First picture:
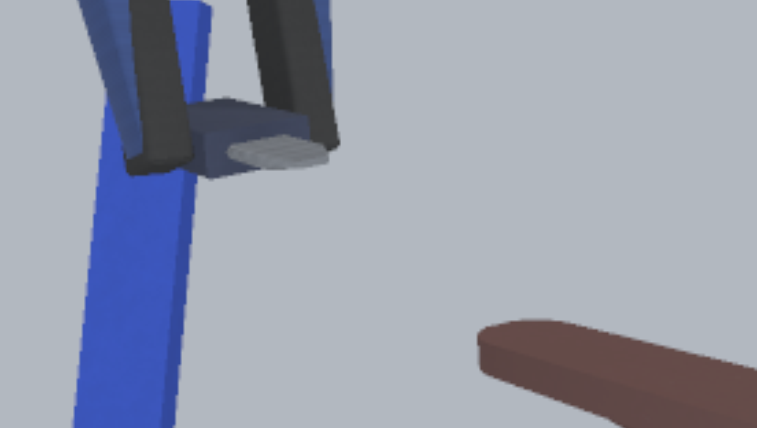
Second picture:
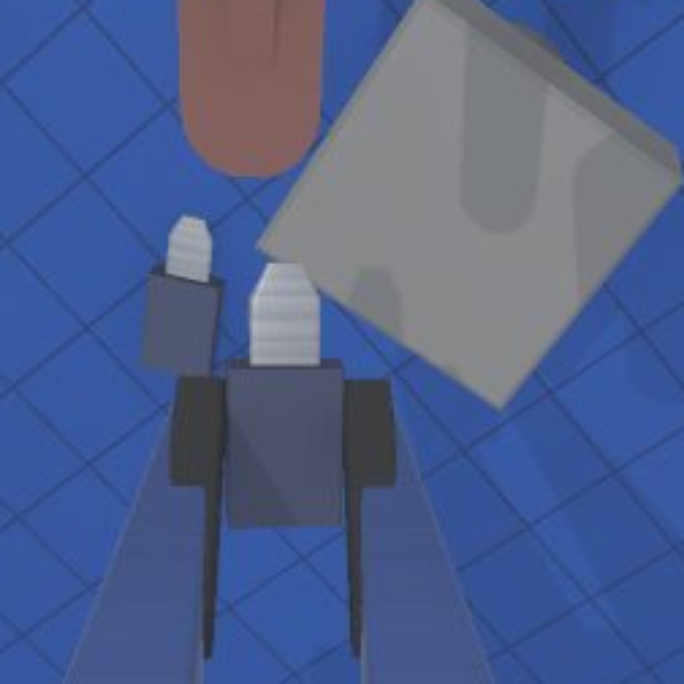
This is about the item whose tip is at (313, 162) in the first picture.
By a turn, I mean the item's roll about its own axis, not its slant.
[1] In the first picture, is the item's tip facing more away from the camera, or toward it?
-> toward
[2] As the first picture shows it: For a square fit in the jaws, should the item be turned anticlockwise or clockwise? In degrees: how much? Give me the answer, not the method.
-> 5° clockwise
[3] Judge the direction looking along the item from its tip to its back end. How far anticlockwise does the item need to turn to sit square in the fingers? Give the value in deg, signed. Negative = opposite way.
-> -5
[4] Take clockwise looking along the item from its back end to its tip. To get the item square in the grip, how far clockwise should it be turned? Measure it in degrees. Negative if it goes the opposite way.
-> -5
